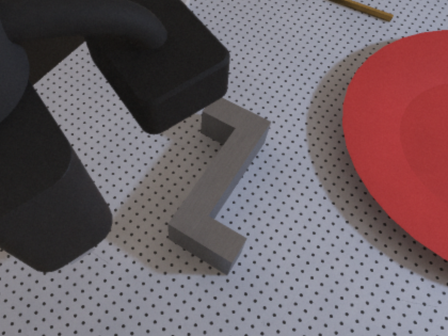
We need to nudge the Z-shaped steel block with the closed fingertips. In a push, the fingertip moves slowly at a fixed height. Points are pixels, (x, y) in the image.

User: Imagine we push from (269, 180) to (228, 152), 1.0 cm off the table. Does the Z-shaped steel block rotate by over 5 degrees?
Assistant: Yes
